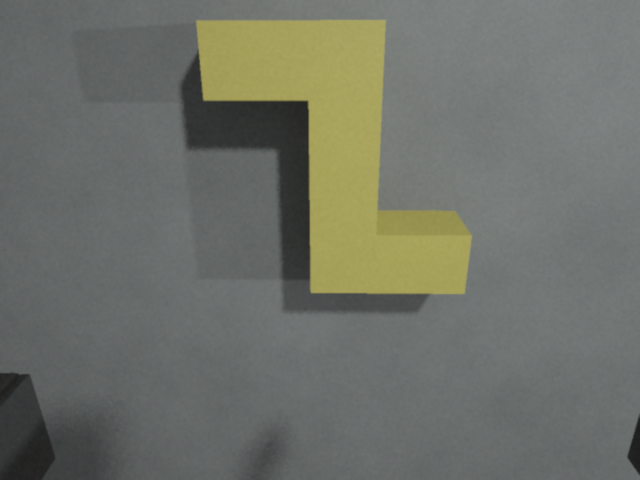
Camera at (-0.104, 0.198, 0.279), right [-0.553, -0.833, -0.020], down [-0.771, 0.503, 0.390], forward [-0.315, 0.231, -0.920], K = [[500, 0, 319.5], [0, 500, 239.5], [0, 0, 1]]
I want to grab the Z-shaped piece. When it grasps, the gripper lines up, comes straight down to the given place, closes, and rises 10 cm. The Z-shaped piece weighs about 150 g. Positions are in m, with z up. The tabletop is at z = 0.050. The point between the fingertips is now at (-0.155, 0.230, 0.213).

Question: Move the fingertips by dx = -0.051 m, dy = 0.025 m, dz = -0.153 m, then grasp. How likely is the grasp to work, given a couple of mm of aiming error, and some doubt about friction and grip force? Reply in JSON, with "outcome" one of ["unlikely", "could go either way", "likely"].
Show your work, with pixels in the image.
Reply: Open fingertips: (246, 285) and (448, 283)
Their height above the table: 0.010 m
Way in: a finger hits the Z-shaped piece at (460, 293).
Answer: {"outcome": "unlikely"}
